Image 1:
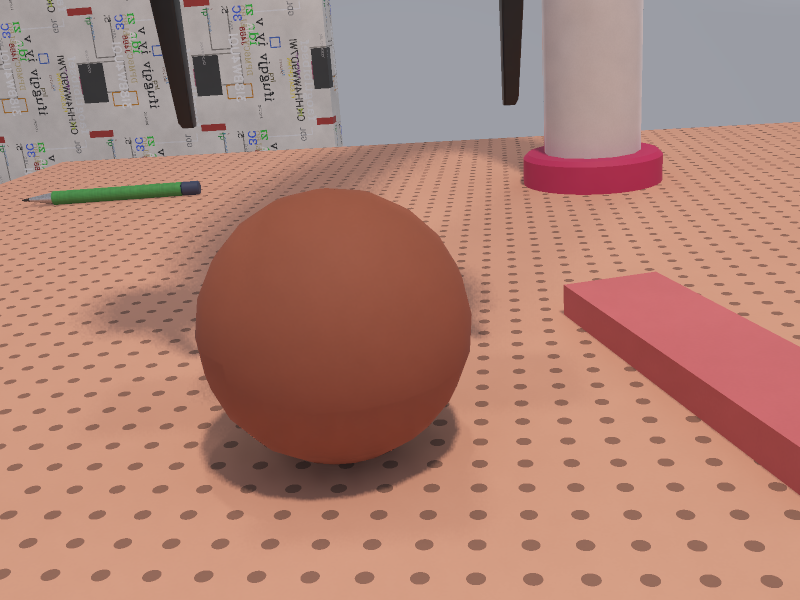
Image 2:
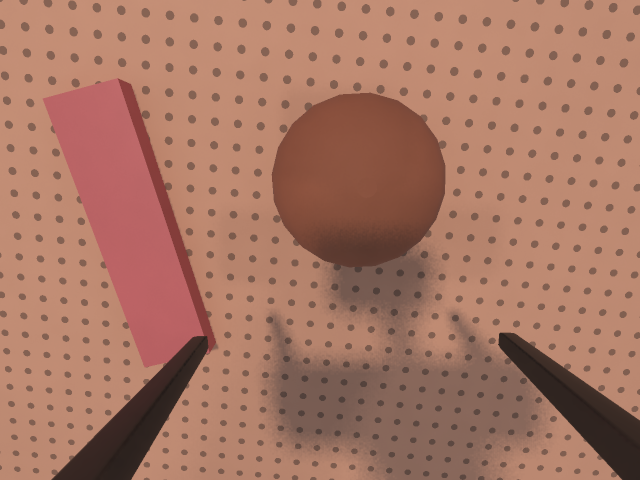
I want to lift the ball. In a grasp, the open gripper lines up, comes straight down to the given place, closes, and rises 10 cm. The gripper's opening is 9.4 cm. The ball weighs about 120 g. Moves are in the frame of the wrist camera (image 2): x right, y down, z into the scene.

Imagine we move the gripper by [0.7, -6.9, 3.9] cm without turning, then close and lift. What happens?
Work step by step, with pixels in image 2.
Open fingertips: [253, 157] and [469, 154]
Their height above the table: 3.4 cm
Way in: clear.
The fingers overlap it by 3.8 cm from their tips.
Width at the pads: 6.9 cm
Once gripped, the pads press on it about 20° from head-on.
Weight: about 120 g
Center of mass: [356, 183], 1.2 cm horizontally from the middle of where it's gripped
The pads can hold that.
Answer: It's held firmly, and lifts cleanly.
